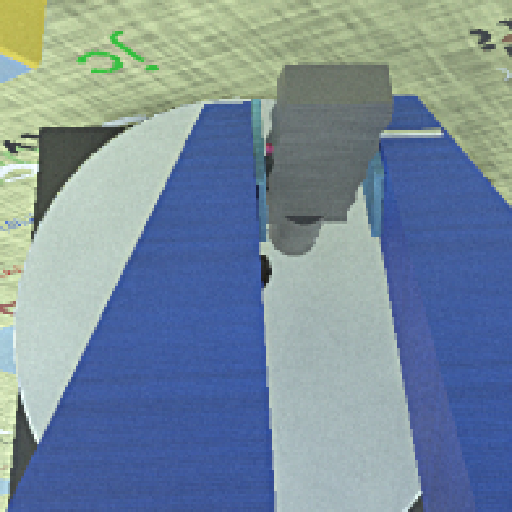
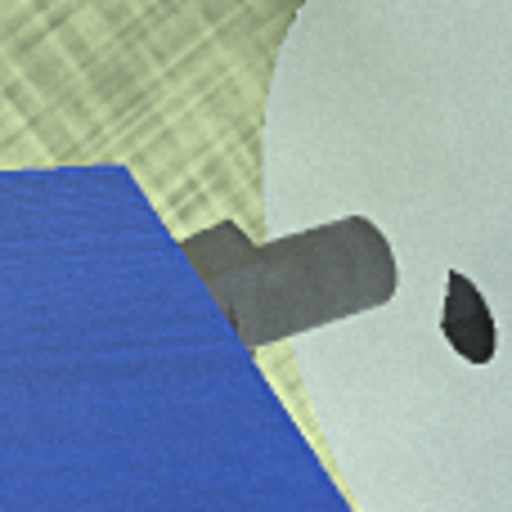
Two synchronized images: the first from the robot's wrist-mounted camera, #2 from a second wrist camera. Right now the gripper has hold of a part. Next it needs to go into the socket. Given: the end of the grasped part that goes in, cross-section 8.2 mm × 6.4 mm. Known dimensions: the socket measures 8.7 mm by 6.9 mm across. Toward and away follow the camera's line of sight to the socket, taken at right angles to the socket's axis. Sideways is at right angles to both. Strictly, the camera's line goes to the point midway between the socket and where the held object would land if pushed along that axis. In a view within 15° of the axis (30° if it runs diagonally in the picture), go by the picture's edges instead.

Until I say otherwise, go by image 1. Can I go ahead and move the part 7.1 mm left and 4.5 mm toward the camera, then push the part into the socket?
No. Swing the part's tail end 3° left, pivoting on its tip. Then make that move, and guide it straight in.
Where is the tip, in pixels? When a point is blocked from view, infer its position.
[292, 232]
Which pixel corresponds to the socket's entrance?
[246, 269]
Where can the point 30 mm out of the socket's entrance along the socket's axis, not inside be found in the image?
[249, 207]
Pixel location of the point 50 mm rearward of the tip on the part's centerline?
[332, 103]
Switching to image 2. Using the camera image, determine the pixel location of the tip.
[368, 258]
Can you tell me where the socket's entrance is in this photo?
[463, 316]
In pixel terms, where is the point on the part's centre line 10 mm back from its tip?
[273, 290]
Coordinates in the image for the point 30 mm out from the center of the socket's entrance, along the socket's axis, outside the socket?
[174, 423]
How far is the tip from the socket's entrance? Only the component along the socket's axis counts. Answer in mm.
8.9 mm
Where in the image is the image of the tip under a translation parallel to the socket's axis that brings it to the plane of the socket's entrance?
[451, 230]
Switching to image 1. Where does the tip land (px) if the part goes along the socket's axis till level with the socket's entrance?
[289, 249]
